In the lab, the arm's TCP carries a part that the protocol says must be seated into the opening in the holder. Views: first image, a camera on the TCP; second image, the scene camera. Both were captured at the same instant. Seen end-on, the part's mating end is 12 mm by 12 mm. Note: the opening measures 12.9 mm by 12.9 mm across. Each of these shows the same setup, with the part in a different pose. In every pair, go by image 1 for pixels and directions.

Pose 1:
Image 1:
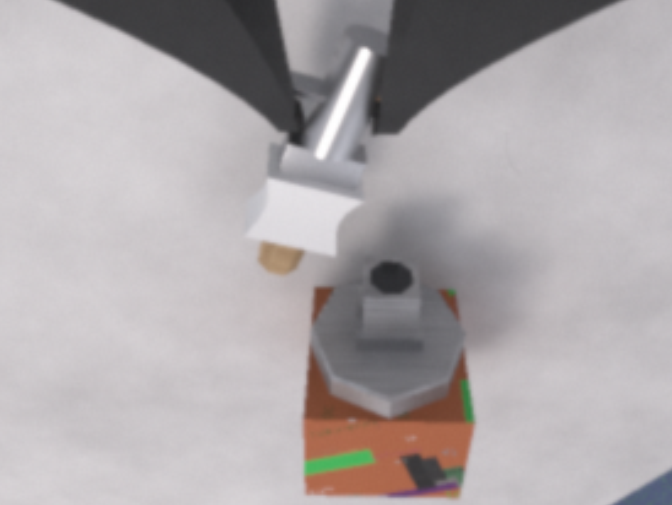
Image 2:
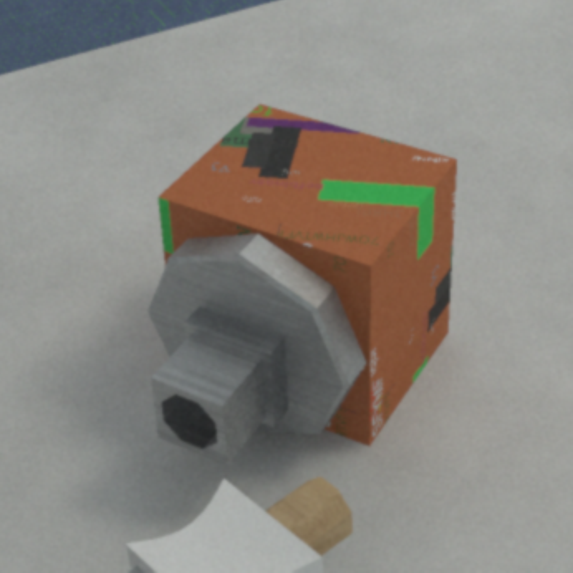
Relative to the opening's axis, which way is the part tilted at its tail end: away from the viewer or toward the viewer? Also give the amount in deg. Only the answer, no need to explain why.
1 deg toward
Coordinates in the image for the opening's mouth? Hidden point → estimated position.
x=391, y=277
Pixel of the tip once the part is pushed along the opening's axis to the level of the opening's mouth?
x=277, y=270

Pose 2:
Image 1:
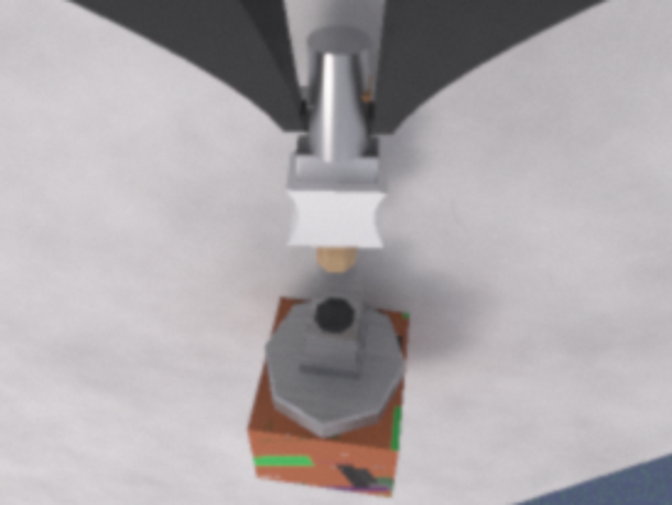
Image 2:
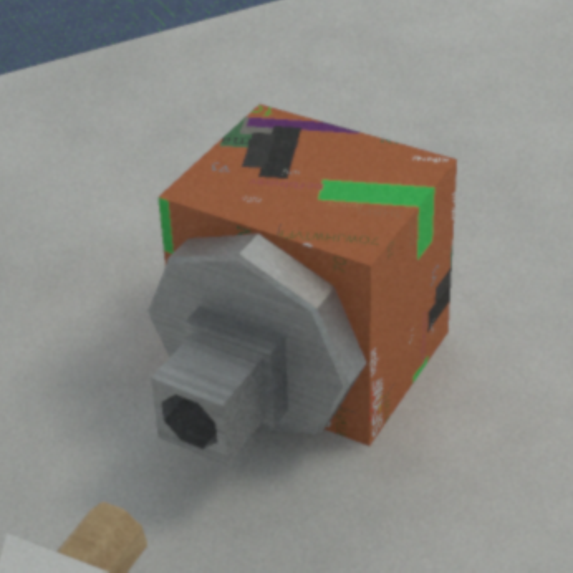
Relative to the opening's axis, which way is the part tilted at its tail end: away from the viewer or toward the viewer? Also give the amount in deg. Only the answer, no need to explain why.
3 deg away
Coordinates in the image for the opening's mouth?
x=334, y=315
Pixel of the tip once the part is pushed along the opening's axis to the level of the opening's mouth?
x=336, y=301

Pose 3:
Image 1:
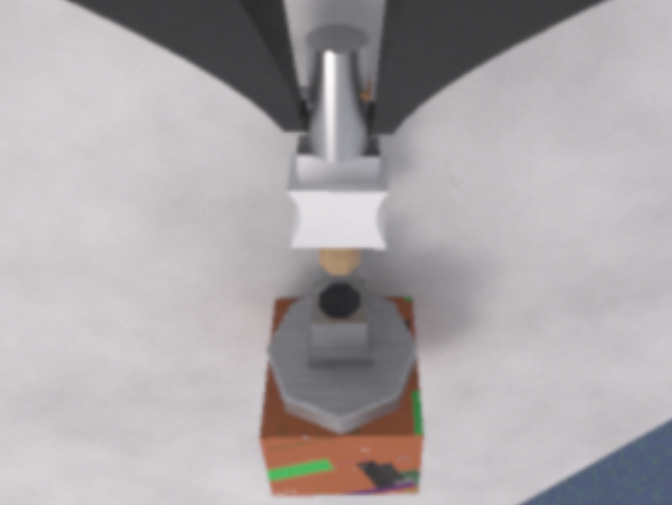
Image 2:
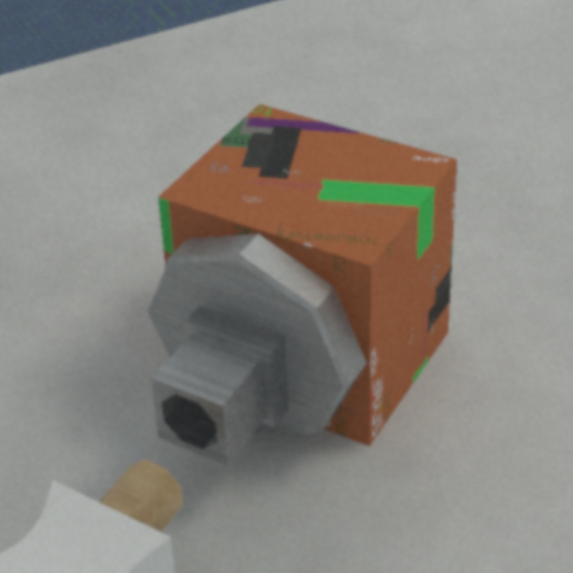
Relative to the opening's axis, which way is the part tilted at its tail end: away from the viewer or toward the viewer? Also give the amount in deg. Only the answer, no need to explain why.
1 deg away
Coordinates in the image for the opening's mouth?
x=339, y=300
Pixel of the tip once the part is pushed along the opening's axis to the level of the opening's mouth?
x=340, y=282

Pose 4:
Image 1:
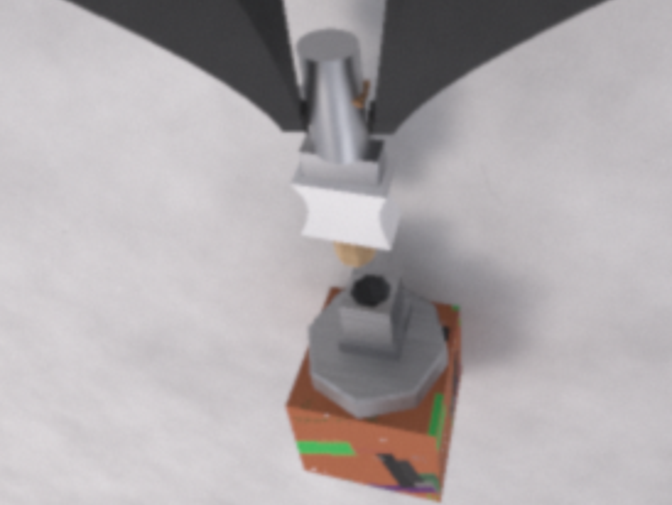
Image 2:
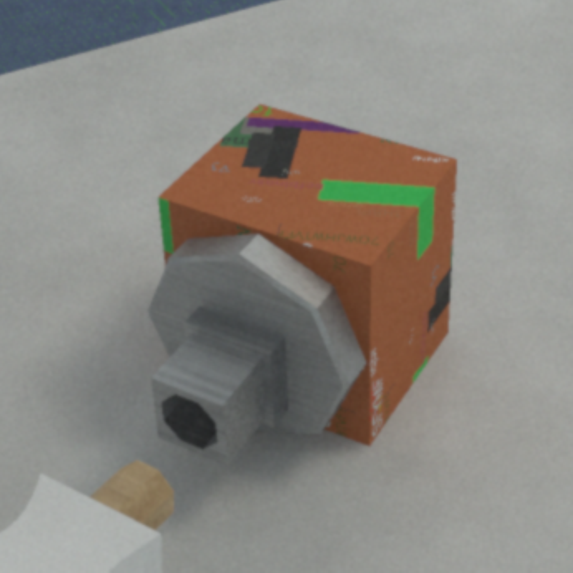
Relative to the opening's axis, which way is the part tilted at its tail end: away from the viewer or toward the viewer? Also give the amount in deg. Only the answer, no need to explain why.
6 deg toward
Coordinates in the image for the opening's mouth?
x=370, y=290
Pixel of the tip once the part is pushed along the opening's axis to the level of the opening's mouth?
x=362, y=289

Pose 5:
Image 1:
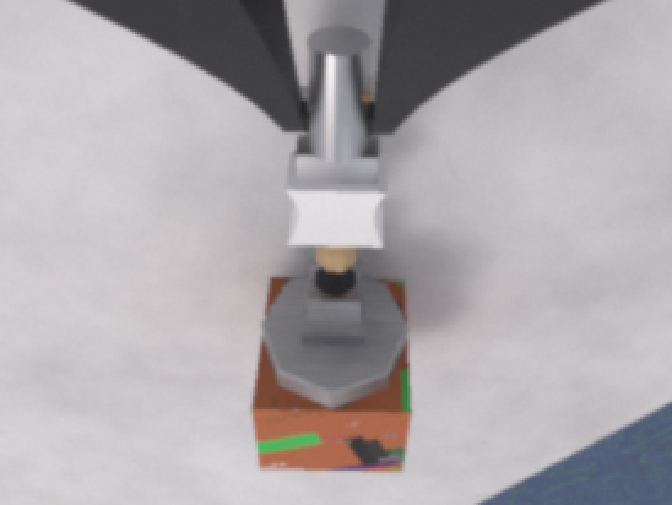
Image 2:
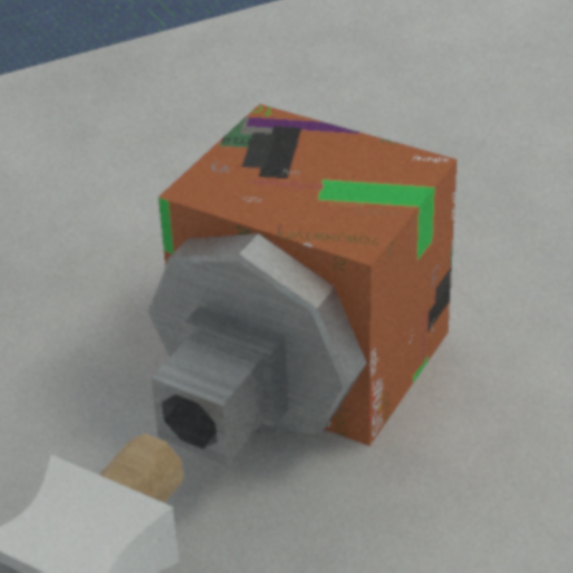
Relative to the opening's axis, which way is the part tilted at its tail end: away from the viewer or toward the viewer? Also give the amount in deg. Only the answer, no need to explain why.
0 deg
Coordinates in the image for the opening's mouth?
x=335, y=279
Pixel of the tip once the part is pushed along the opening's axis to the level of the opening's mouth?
x=336, y=278
